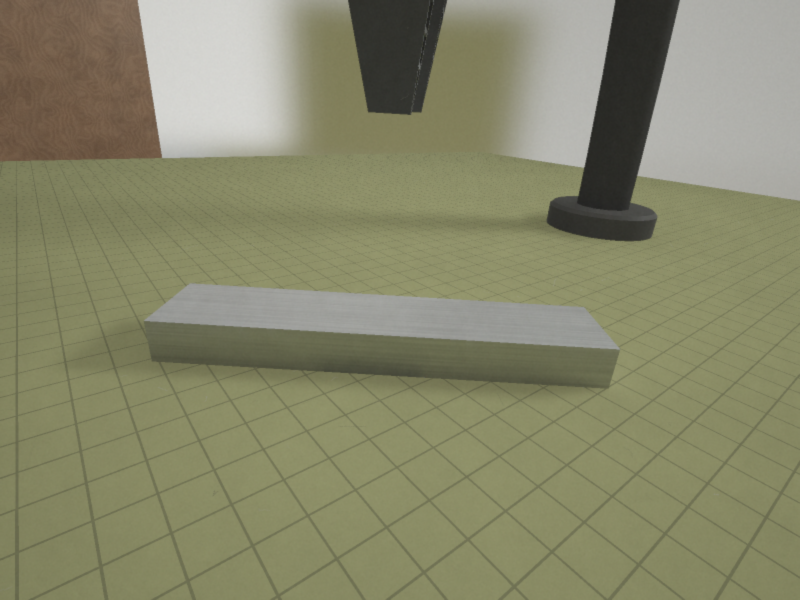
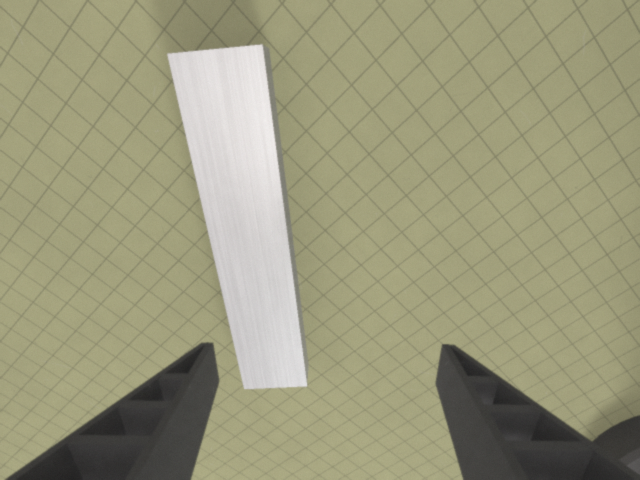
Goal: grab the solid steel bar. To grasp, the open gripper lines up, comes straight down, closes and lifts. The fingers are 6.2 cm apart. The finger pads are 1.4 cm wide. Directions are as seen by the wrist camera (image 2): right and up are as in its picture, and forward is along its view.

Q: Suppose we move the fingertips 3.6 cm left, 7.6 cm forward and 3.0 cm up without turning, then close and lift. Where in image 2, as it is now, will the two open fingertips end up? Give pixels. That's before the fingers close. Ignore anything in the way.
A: (188, 249) and (313, 250)

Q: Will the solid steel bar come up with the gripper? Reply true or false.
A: true

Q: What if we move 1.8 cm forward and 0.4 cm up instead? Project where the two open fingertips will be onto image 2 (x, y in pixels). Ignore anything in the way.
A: (233, 332) and (421, 334)
